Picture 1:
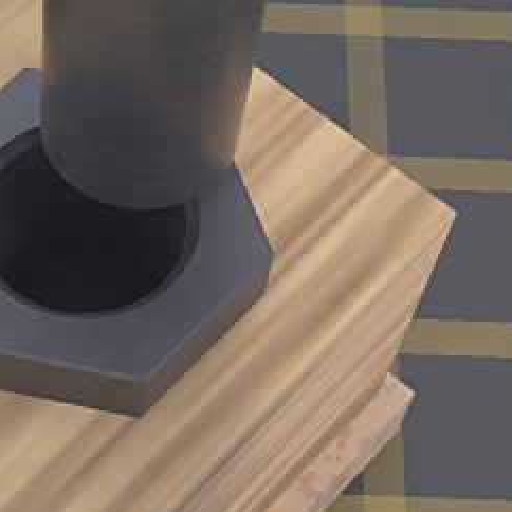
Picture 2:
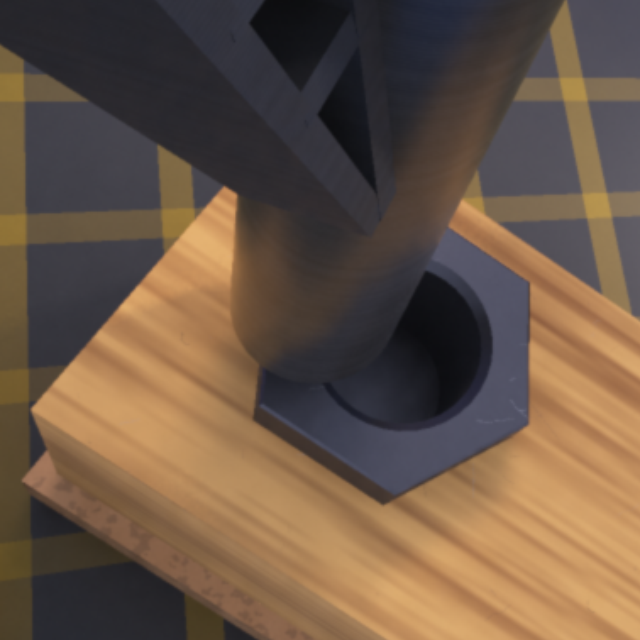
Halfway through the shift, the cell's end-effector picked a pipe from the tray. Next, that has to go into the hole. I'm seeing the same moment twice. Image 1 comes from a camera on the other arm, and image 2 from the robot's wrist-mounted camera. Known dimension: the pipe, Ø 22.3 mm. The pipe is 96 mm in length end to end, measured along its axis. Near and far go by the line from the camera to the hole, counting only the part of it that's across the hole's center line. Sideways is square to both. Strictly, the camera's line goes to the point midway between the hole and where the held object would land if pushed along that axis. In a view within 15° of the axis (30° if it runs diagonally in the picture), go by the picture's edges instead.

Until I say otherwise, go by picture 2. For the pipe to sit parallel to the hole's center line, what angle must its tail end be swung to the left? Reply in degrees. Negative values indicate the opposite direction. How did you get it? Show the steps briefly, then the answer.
Leading end at [315, 303]
50 mm back along its center line: [362, 137]
If it were straight, that would be at [384, 142]
The difference has a component of 21.1 px to the left
At about 10.57 px/mm, that's 21.1 / 10.57 = 2.0 mm
Its tail end leans asin(2.0 / 50) = 2° that way, so its leading end points to the right
Answer: -2
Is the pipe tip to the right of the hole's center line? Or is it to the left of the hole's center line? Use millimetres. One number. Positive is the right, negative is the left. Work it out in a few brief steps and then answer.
Leading end at [315, 303], hole at [403, 339]
Gap along the axis ≈ 0.6 mm
Pushed straight in, it lands at [315, 304]
Its miss has a component of 94.3 px to the left
Scale that way ≈ 7.32 px/mm
Offset = 94.3 / 7.32 = 12.9 mm
Answer: -12.9
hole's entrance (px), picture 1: [83, 215]
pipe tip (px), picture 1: [139, 126]
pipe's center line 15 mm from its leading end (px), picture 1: [149, 34]
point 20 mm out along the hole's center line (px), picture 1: [88, 103]
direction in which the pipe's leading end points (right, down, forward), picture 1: [-0.02, 0.42, 0.91]
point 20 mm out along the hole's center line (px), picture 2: [436, 293]
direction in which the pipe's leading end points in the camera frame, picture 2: [-0.30, 0.38, 0.87]
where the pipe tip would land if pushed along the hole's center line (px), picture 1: [139, 130]
